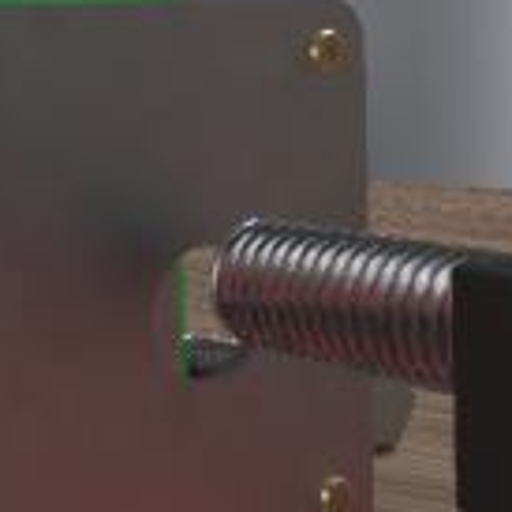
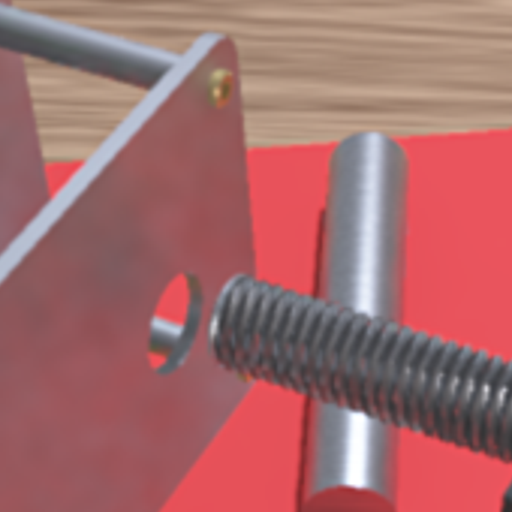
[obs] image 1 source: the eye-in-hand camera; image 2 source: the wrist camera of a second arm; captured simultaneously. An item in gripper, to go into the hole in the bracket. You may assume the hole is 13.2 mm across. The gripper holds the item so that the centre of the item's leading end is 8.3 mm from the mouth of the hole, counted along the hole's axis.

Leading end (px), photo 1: (257, 281)
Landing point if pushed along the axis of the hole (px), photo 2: (170, 300)
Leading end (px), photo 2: (229, 319)
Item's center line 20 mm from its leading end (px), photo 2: (376, 368)
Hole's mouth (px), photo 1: (208, 314)
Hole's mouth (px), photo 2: (176, 324)
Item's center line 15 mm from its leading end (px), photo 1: (370, 303)
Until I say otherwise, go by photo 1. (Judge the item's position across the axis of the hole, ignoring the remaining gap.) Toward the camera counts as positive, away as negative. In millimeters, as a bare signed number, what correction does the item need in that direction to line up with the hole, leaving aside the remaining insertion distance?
-1.7
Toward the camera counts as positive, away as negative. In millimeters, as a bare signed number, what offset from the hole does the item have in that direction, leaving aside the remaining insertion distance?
1.7
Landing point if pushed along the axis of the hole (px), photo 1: (202, 270)
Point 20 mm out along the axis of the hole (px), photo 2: (317, 371)
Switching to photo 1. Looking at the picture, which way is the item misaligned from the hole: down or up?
Up
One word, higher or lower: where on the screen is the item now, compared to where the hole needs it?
higher
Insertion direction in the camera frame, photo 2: [-0.89, -0.35, 0.30]
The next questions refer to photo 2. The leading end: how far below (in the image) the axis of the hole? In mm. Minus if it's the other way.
-2.5
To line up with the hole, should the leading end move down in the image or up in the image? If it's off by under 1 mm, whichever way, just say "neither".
Down
